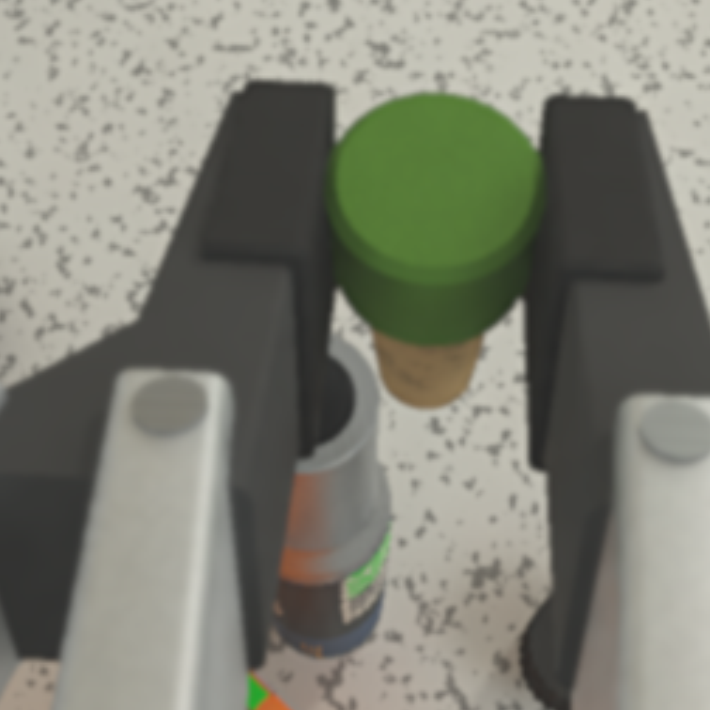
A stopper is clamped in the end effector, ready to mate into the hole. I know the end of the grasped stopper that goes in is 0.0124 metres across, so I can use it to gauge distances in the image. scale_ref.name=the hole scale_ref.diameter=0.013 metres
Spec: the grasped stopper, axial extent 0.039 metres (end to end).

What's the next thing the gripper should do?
Move the stopper 13.9 mm left and 3.4 mm away from the camera. Then guide it straight in.
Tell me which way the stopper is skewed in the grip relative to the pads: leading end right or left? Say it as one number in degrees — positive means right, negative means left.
0.0
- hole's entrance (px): (302, 397)
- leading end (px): (426, 364)
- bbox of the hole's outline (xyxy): [248, 348, 356, 449]
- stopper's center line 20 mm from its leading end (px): (430, 283)
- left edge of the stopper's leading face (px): (377, 364)
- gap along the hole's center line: 19.7 mm
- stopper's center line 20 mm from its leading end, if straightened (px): (437, 283)
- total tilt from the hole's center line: 1.8 deg
